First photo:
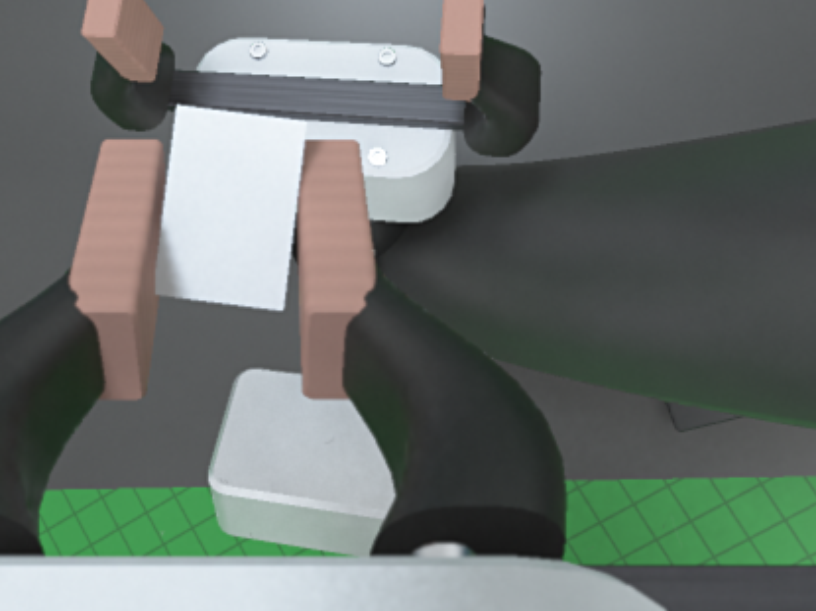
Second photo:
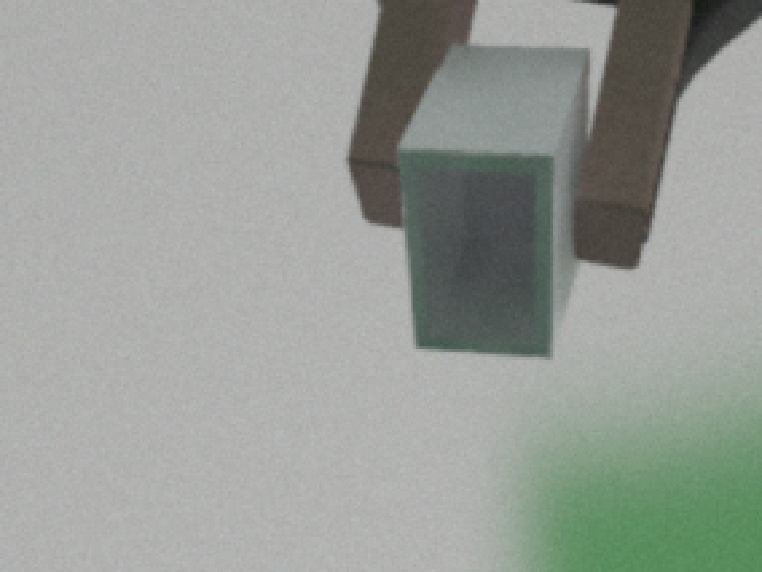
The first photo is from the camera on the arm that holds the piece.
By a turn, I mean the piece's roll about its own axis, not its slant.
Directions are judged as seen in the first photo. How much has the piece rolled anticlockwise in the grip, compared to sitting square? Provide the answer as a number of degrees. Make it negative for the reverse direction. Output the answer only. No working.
-7

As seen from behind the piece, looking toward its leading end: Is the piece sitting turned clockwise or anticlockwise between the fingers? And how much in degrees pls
7° clockwise
